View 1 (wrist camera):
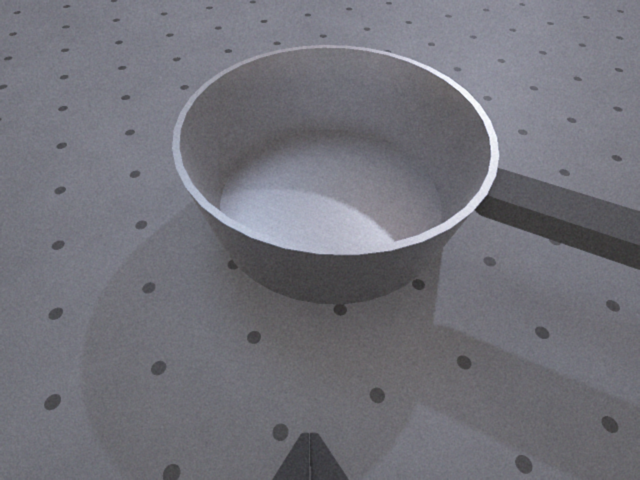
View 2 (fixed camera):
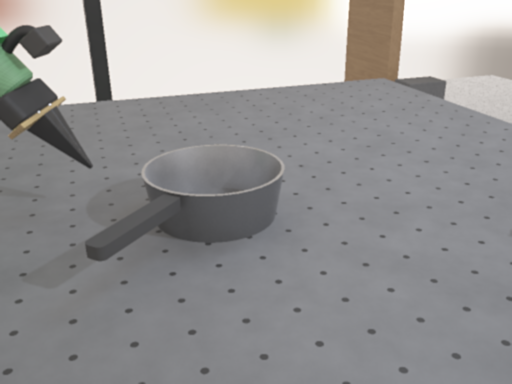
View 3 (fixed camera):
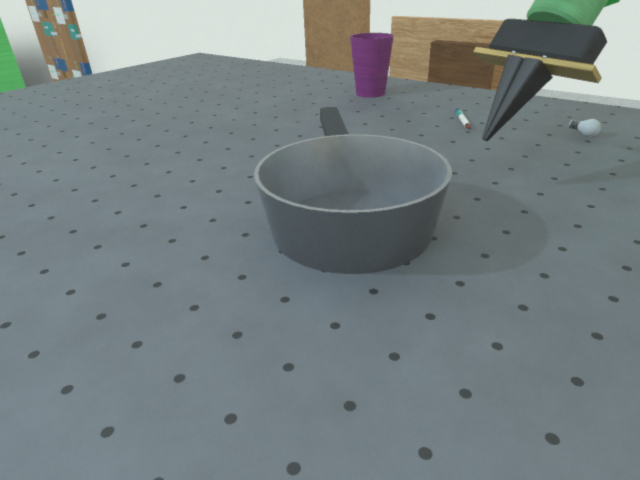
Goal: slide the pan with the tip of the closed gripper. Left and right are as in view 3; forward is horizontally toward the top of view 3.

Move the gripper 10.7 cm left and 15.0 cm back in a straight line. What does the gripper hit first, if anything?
The pan
